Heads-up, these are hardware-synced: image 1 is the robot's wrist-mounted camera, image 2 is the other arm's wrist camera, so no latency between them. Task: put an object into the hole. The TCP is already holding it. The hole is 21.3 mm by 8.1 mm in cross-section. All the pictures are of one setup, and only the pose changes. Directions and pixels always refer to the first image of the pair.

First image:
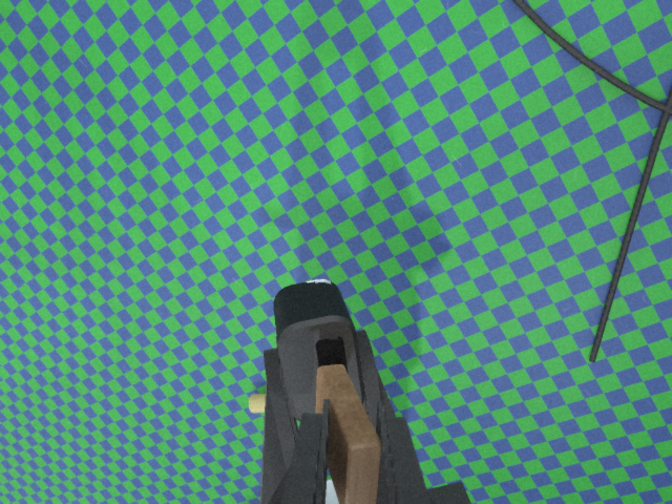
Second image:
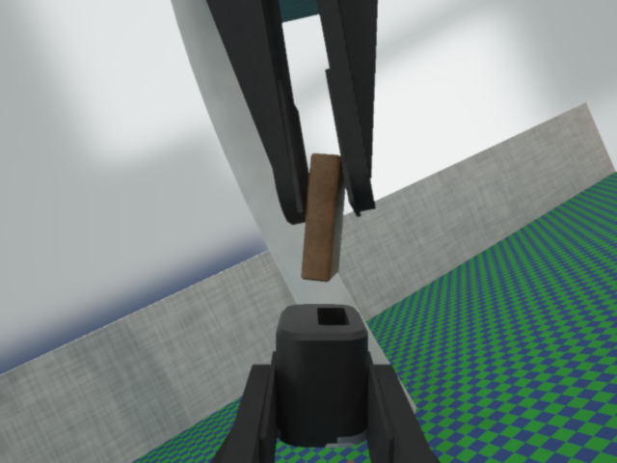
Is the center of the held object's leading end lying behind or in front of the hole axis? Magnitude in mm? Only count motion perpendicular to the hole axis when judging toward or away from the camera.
Behind, 0.5 mm
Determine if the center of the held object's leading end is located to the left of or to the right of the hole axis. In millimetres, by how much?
Left, 3.2 mm
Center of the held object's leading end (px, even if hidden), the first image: (329, 397)
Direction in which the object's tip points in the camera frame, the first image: [-0.25, -0.33, 0.91]
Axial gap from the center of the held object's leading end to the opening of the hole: 11.1 mm

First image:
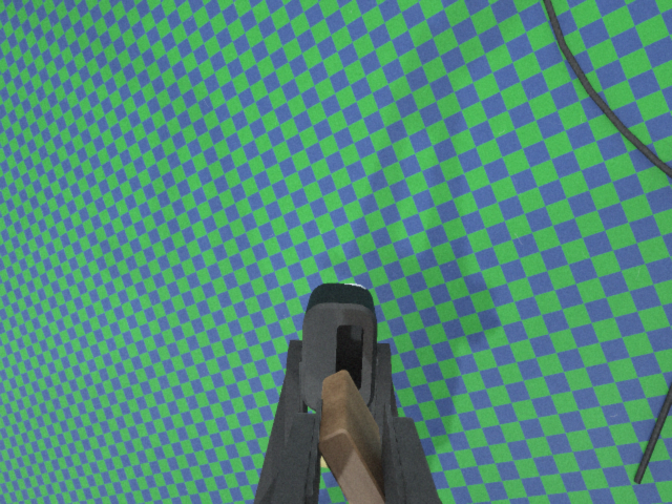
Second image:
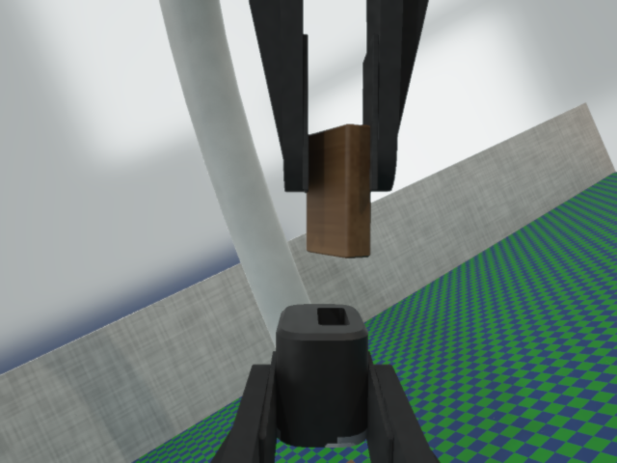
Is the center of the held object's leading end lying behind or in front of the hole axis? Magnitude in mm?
Behind, 6.4 mm
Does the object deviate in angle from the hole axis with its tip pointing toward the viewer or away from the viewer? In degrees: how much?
0 degrees
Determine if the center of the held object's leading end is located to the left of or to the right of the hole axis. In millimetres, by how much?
Right, 0.4 mm
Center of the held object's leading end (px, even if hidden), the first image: (351, 404)
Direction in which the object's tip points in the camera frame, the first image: [0.02, -0.18, 0.98]
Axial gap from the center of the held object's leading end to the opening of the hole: 17.5 mm

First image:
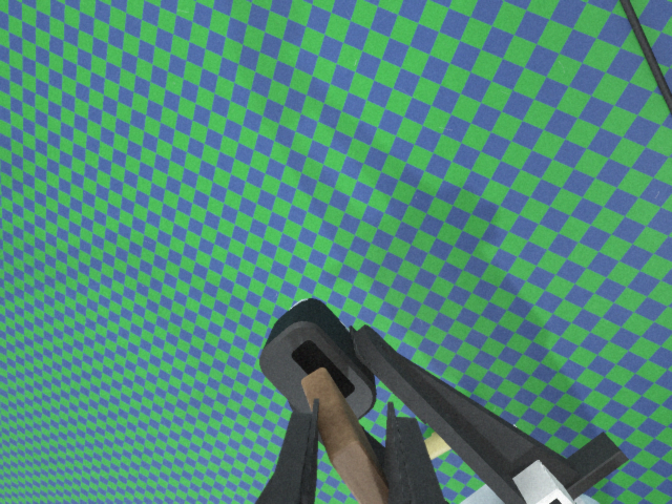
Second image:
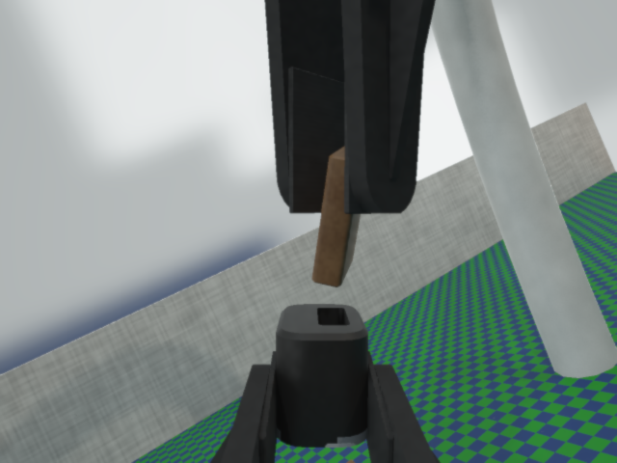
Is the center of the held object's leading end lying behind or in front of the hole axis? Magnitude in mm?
Behind, 2.1 mm
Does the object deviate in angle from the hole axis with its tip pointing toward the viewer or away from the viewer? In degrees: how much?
Toward, 6 degrees
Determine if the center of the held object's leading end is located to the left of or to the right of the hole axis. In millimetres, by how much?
Right, 2.4 mm
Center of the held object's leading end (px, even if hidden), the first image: (328, 399)
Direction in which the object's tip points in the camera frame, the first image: [-0.26, -0.29, 0.92]
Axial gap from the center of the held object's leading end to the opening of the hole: 12.9 mm

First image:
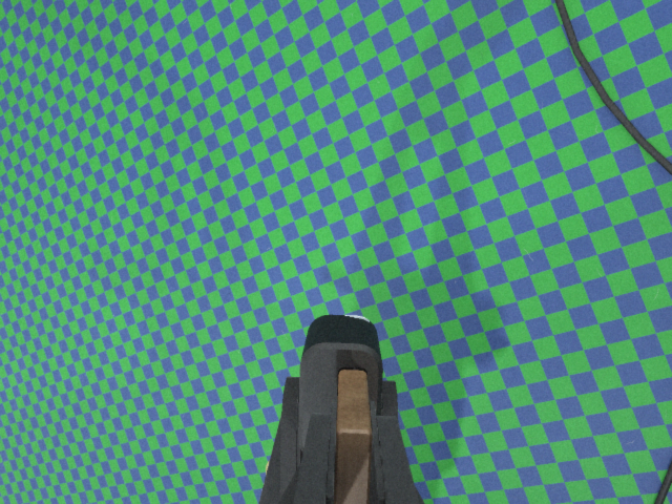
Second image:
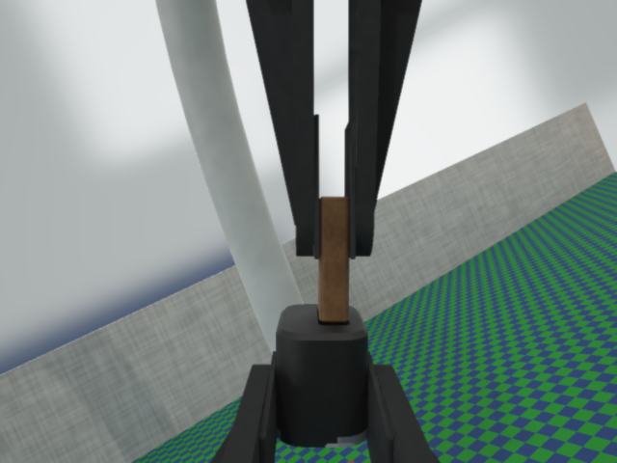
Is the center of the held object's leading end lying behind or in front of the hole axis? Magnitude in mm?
0.0 mm
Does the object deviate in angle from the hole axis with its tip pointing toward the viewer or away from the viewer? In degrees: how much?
0 degrees
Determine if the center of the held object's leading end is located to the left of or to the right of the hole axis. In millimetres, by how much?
0.0 mm
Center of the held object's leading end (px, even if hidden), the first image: (351, 404)
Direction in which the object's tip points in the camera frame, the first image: [0.02, -0.18, 0.98]
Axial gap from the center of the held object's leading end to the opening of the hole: 0.6 mm

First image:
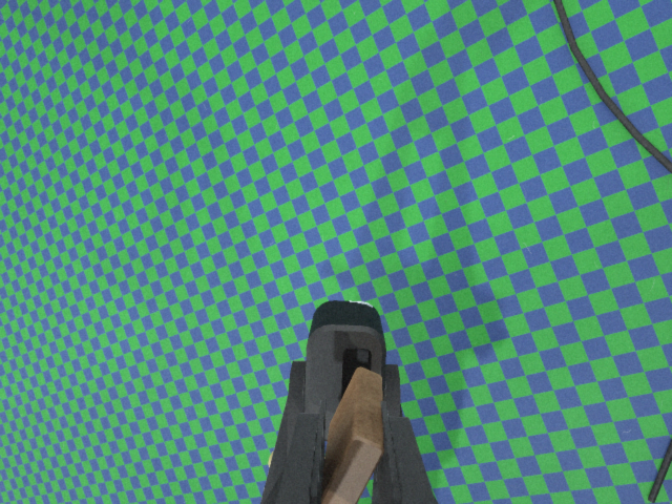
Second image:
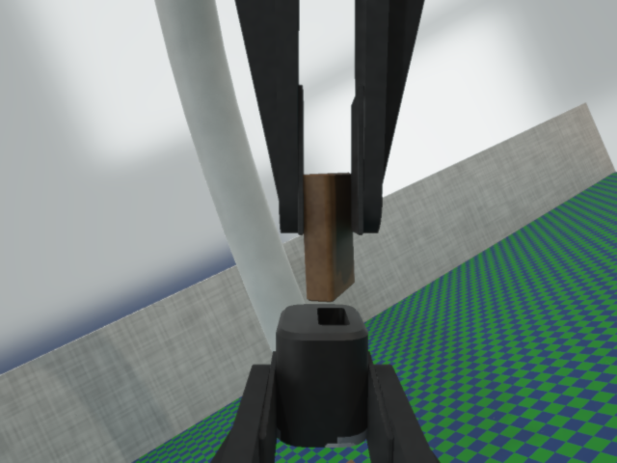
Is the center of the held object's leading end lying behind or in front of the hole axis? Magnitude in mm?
Behind, 1.9 mm
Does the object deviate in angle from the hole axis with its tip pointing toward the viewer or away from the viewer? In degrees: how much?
Toward, 4 degrees
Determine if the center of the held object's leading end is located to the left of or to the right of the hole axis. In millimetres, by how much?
Left, 0.3 mm
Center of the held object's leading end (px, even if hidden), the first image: (355, 401)
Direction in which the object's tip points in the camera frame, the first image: [0.07, -0.25, 0.97]
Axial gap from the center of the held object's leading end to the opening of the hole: 7.0 mm

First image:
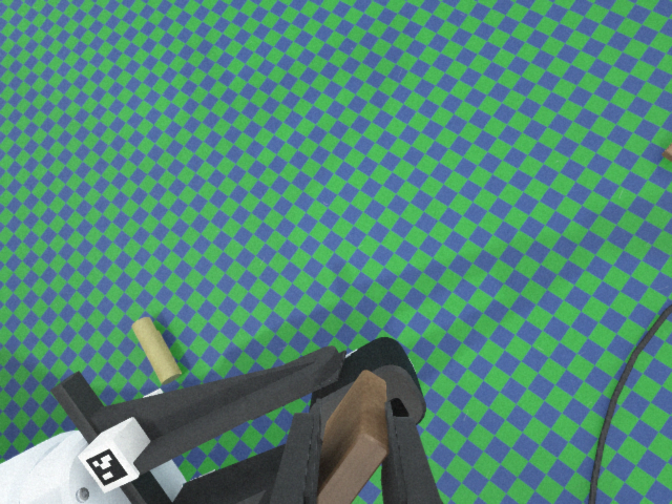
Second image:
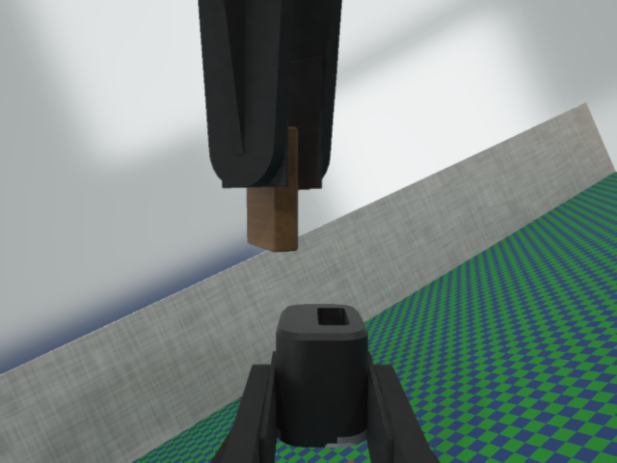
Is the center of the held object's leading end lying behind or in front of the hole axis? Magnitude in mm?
In front, 16.1 mm
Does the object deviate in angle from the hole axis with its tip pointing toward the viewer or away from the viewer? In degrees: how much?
Toward, 1 degree
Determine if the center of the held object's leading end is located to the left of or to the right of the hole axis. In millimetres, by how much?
Left, 5.3 mm
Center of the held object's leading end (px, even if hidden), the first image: (355, 403)
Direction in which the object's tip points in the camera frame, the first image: [0.08, -0.20, 0.98]
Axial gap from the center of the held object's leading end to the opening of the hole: 18.7 mm
